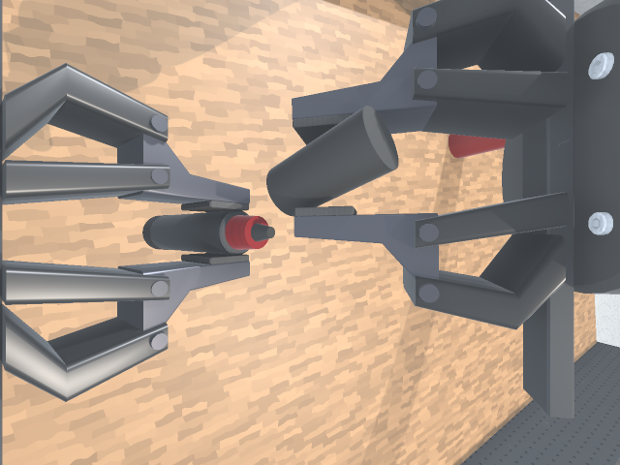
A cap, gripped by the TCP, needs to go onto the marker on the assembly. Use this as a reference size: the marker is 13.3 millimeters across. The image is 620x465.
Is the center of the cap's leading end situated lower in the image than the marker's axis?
no

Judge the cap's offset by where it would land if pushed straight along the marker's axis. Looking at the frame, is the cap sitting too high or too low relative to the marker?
Too high

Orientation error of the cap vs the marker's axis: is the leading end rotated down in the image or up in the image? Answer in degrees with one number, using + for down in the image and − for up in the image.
18

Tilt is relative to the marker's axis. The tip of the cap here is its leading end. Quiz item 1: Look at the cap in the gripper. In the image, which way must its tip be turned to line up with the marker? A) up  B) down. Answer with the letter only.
A

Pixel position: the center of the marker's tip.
[271, 232]

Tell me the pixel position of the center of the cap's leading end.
[286, 191]

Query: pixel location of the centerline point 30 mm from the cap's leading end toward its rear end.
[364, 147]

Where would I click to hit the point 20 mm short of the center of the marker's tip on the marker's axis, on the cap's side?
[317, 232]

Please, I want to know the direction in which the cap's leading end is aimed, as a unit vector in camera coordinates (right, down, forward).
[-0.74, 0.30, 0.60]

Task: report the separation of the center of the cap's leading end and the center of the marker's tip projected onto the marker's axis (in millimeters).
7.4 mm

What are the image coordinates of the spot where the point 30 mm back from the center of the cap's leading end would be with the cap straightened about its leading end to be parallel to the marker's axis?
[370, 181]

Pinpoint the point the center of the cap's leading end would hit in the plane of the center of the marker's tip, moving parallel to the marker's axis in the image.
[270, 193]
